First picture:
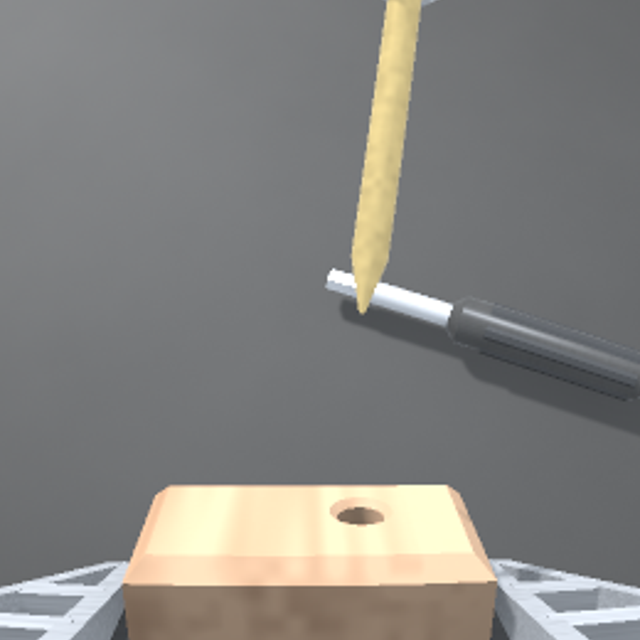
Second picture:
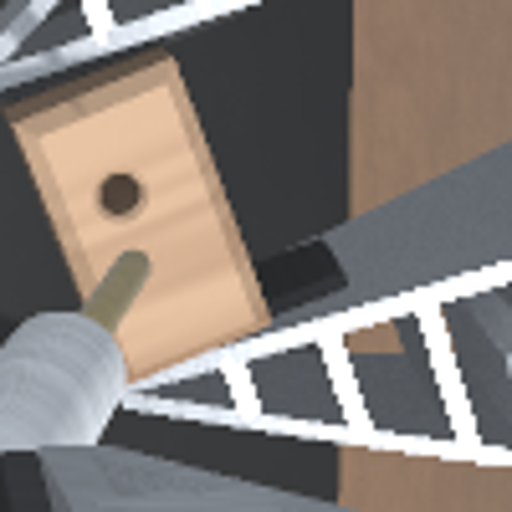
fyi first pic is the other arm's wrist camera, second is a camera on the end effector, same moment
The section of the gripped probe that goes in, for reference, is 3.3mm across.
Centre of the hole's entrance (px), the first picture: (360, 510)
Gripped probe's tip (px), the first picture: (361, 313)
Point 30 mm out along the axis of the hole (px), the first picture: (366, 180)
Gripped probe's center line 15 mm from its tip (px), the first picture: (384, 151)
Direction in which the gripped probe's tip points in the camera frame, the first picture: [-0.15, 0.99, -0.04]
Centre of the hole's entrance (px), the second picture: (121, 195)
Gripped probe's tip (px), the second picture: (142, 253)
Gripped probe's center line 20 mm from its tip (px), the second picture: (100, 316)
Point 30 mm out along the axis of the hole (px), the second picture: (181, 283)
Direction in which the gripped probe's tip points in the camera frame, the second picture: [0.31, -0.14, 0.94]
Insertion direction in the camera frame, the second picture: [-0.04, -0.17, 0.98]
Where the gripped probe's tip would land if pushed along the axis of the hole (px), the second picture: (109, 202)
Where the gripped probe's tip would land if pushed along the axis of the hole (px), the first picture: (357, 504)
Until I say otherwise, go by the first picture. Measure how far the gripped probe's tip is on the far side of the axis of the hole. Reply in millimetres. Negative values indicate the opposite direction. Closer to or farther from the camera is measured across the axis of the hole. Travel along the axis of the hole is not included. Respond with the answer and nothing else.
1
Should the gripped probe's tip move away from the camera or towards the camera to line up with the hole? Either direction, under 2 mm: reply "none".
none
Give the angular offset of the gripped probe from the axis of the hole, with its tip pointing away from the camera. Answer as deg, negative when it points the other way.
-19
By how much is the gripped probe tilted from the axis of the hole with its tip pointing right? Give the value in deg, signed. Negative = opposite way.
-7
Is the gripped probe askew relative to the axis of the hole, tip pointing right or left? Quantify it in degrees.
7 deg left
